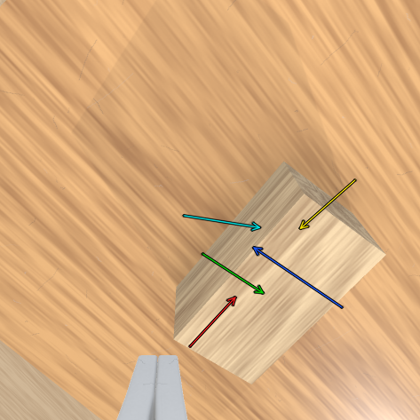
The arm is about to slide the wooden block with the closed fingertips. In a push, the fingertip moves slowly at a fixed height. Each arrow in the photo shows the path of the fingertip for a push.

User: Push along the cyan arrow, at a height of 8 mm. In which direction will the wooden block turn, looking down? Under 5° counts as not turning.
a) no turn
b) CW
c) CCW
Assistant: b
